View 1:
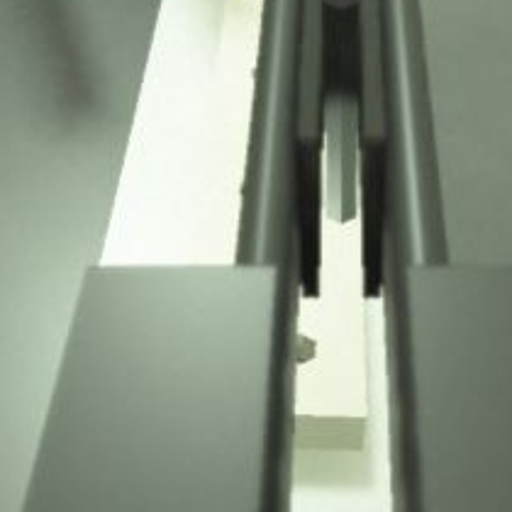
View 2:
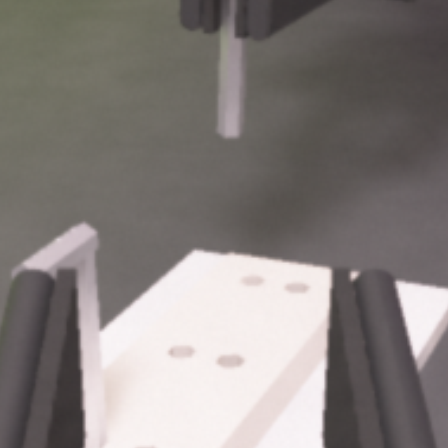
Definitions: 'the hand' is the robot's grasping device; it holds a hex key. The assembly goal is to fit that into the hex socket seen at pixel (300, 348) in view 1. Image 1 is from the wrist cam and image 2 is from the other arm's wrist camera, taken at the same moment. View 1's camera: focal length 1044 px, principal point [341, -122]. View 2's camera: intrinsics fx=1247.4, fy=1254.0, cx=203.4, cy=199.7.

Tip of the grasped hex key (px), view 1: [341, 212]
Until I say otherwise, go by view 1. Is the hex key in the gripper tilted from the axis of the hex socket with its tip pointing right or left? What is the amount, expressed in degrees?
Right, 4.1°
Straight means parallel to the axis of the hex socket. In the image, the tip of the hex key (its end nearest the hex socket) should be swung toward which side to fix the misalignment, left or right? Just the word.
left
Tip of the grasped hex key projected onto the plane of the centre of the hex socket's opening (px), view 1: [327, 351]
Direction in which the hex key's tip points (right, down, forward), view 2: [-0.03, 0.92, 0.39]
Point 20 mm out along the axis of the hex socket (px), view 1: [308, 258]
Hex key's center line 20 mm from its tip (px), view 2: [234, 31]
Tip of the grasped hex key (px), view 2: [230, 134]
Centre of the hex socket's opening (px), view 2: [252, 280]
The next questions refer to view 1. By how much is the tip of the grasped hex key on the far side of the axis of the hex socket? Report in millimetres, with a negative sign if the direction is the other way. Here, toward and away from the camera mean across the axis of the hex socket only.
0.0
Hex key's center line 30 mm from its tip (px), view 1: [341, 40]
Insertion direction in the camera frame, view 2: [0.03, 0.93, 0.36]
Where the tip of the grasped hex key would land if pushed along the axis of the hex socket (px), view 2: [234, 277]
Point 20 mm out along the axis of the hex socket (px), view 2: [250, 185]
